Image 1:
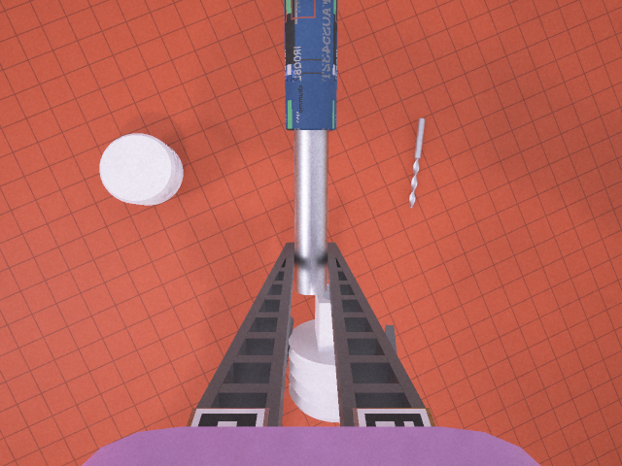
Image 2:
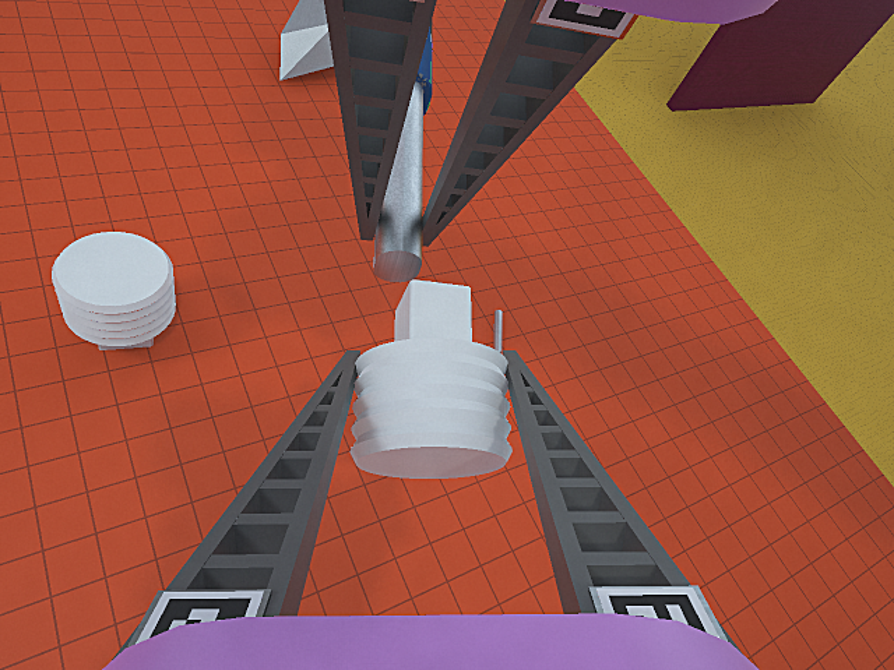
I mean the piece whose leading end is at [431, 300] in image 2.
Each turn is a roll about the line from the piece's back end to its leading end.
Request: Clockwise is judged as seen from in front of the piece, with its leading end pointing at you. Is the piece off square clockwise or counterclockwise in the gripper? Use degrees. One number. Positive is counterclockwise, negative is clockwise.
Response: 14.6
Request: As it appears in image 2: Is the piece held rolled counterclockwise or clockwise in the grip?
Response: Clockwise
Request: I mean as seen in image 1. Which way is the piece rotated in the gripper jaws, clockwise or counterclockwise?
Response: Counterclockwise
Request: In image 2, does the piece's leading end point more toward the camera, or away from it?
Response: Away
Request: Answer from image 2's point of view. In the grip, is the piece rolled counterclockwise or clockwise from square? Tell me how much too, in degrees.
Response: Clockwise, 14.6°
